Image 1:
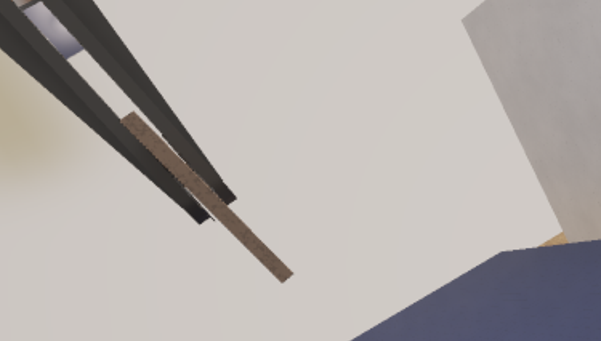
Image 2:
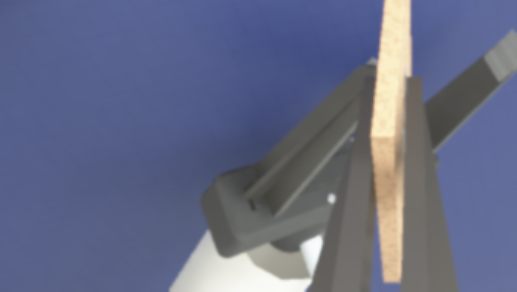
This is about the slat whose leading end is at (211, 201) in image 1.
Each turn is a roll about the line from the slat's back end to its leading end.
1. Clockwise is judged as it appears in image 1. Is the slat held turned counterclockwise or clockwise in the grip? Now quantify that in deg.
3 degrees counterclockwise
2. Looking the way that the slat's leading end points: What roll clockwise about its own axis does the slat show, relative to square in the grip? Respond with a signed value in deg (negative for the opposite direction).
3
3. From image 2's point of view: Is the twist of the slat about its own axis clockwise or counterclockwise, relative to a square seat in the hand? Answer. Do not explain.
Clockwise
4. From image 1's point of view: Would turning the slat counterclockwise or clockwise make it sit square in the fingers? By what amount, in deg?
3 degrees clockwise
